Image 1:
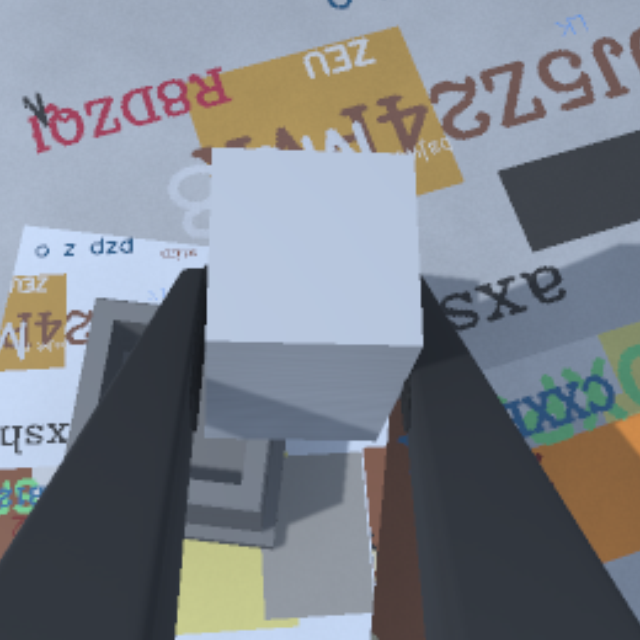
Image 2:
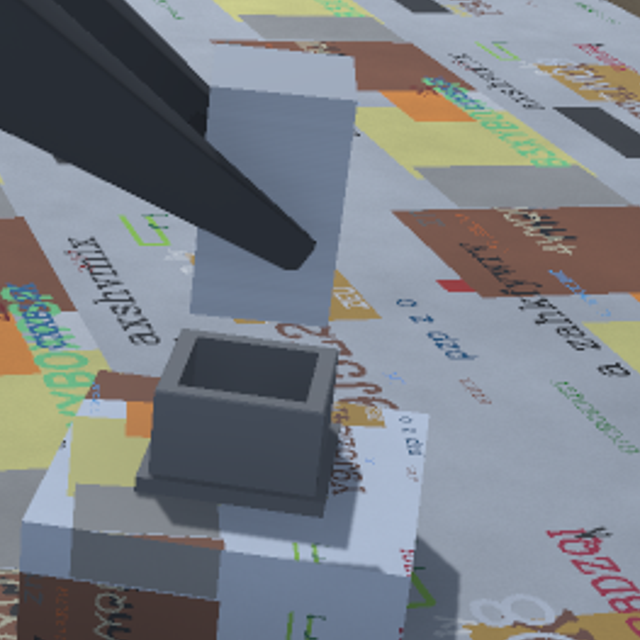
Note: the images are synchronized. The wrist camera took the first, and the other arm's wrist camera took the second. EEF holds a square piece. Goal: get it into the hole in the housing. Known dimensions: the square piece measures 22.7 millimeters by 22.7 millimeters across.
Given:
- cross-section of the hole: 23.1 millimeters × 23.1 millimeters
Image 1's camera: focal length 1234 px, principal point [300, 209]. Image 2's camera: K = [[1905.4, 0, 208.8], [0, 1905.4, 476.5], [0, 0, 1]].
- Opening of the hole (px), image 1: [175, 400]
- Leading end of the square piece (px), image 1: [291, 357]
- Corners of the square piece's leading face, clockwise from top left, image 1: [210, 278], [372, 282], [376, 441], [204, 438]
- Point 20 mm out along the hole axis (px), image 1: [166, 359]
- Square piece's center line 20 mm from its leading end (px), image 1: [301, 304]
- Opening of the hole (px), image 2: [250, 368]
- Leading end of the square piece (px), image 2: [259, 292]
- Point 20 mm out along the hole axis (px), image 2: [260, 265]
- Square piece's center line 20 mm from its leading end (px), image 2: [272, 180]
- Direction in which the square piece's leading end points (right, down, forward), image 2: [-0.09, 0.87, 0.49]
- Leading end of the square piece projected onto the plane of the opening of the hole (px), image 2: [248, 407]
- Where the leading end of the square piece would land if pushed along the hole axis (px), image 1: [288, 401]

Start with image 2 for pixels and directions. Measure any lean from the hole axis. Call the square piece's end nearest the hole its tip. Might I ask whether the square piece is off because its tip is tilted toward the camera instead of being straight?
No

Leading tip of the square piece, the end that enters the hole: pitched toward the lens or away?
Away

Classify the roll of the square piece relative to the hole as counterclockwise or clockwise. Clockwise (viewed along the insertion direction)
Counterclockwise

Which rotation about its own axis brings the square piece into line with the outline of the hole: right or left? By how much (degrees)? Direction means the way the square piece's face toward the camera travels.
Left, 7°

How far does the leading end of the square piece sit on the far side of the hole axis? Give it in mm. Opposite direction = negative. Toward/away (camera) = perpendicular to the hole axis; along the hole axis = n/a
-17

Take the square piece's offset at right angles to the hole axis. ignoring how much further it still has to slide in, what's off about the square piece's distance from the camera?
it's too close

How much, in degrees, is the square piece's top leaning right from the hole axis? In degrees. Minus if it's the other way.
1

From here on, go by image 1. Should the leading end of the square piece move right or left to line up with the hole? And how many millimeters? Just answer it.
Left, 17 mm

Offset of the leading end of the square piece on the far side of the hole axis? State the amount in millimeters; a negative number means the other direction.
-2
